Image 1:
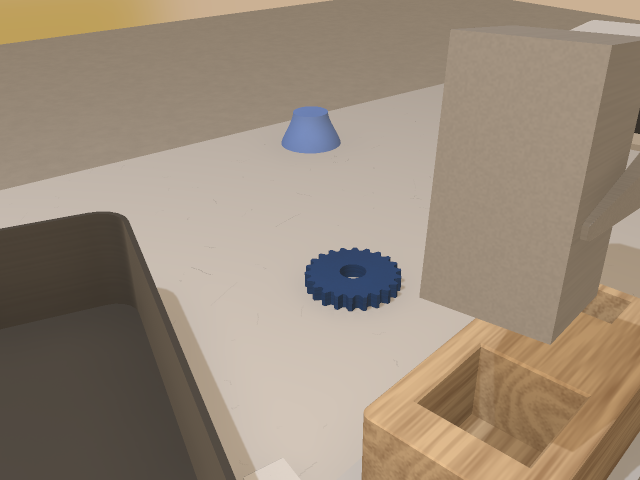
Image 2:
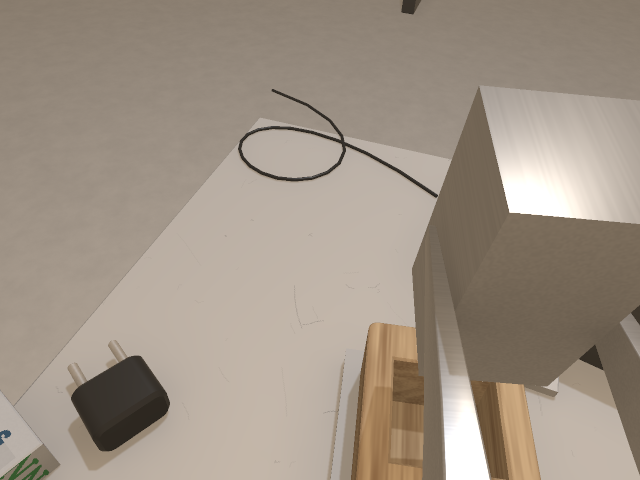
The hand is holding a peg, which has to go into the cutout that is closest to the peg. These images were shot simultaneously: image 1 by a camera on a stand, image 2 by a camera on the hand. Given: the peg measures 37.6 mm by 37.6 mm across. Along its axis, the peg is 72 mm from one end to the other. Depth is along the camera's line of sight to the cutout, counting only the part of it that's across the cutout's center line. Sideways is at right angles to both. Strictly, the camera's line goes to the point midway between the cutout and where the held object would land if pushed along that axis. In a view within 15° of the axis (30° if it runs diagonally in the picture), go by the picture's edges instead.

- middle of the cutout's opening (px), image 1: (502, 398)
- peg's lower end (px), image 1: (509, 296)
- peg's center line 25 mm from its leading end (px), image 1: (523, 214)
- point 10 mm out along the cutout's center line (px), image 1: (506, 374)
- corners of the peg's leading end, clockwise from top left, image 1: (419, 297), (478, 258), (596, 295), (550, 345)
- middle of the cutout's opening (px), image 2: (446, 413)
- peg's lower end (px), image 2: (474, 323)
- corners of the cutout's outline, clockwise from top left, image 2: (394, 358), (495, 372), (509, 479), (390, 460)
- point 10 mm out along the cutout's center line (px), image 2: (453, 400)
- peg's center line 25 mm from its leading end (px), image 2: (502, 279)
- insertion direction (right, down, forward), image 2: [-0.05, 0.72, 0.69]
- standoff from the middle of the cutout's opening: 44.2 mm
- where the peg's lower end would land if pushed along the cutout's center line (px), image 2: (444, 392)
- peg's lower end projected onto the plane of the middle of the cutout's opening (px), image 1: (491, 412)
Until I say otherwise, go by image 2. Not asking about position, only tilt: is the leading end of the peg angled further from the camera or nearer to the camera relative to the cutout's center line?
further
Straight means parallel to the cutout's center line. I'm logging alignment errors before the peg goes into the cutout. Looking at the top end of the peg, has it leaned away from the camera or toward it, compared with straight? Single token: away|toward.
toward
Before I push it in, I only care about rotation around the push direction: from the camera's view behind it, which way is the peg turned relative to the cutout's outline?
Counterclockwise
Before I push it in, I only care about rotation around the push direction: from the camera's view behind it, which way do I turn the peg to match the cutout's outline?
Clockwise
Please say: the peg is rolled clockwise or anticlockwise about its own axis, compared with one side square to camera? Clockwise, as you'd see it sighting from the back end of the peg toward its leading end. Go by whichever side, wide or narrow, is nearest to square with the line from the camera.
anticlockwise
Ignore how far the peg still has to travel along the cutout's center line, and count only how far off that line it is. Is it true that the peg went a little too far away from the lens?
Yes
